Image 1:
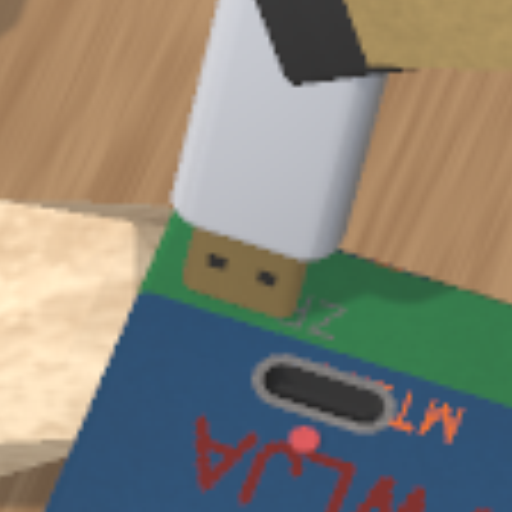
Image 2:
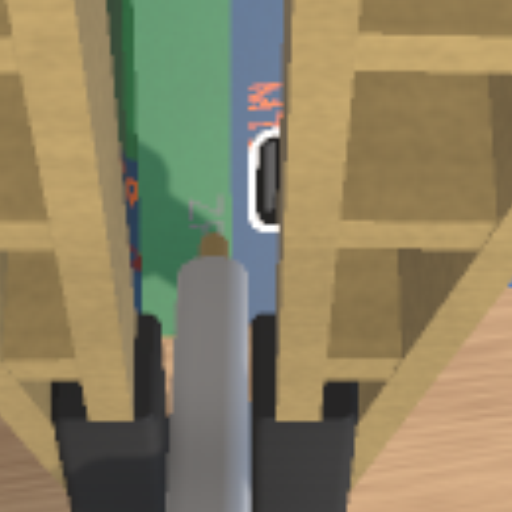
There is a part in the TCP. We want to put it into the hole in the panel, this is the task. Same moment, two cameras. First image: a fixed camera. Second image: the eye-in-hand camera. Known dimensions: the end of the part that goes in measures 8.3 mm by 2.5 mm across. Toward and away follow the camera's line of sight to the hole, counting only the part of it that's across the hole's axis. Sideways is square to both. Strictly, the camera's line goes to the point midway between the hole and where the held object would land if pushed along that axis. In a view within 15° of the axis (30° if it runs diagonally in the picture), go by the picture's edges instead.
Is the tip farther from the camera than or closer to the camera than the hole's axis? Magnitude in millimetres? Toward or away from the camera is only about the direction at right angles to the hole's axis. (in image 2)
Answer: Farther, 5 mm
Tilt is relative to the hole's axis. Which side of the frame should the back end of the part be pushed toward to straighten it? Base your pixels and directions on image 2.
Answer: Right
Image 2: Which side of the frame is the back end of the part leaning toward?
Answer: Left
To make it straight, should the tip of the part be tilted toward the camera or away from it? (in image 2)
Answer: The tip should be tilted 7° toward the camera.
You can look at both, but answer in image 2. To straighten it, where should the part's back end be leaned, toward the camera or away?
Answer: It should be leaned away from the camera.
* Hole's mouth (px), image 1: (323, 394)
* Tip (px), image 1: (238, 295)
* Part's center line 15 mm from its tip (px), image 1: (279, 130)
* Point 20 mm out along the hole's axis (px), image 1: (355, 228)
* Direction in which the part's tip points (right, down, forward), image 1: [-0.10, 0.65, 0.75]
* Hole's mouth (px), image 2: (273, 180)
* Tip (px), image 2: (214, 272)
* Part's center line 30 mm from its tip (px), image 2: (209, 478)
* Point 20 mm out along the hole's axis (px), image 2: (345, 301)
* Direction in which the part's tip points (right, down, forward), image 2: [0.00, -0.68, 0.73]
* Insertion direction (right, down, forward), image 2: [-0.27, -0.67, 0.69]
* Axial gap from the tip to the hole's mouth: 0 mm
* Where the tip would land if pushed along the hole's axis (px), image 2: (213, 270)
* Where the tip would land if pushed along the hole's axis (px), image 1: (237, 299)
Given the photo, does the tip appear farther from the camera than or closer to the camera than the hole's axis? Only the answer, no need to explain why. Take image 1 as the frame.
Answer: Farther
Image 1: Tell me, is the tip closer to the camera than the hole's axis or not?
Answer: No
